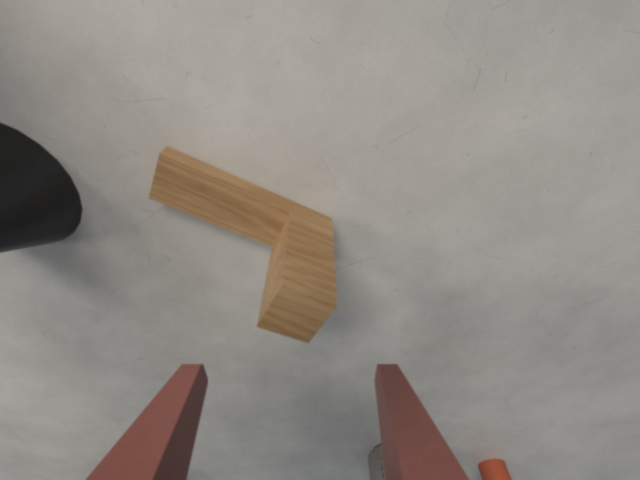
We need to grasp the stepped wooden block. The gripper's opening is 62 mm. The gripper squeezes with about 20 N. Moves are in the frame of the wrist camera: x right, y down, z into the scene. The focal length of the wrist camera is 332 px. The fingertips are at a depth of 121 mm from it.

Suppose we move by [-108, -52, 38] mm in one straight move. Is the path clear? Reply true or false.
false

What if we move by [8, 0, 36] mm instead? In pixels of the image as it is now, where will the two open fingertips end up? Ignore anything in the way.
[248, 340] and [379, 340]

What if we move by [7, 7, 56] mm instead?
[254, 342] and [371, 342]
